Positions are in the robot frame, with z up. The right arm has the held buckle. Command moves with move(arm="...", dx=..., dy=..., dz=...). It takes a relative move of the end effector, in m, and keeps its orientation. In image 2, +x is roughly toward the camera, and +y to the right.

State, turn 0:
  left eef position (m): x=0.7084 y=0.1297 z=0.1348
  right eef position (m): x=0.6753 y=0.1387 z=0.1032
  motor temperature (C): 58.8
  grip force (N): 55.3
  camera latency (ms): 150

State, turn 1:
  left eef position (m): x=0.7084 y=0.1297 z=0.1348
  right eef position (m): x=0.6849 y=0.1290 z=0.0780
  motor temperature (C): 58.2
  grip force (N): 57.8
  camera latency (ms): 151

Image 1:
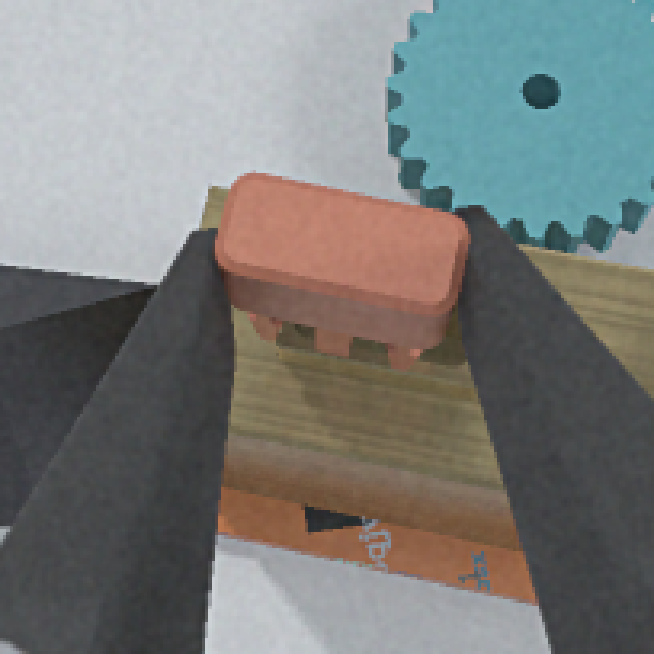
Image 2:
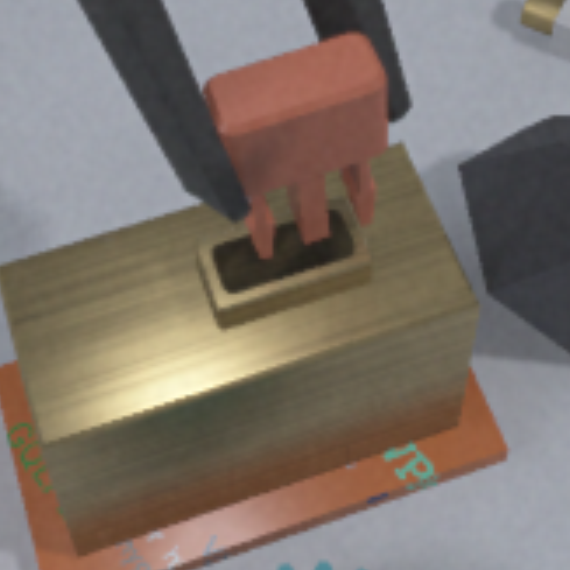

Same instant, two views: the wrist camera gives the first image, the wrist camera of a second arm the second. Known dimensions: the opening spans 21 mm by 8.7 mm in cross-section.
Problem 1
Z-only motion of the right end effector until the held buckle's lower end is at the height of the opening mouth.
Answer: move(arm="right", dx=0.0000, dy=0.0000, dz=-0.0018)
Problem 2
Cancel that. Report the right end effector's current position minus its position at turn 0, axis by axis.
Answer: x=0.0096 y=-0.0097 z=-0.0252
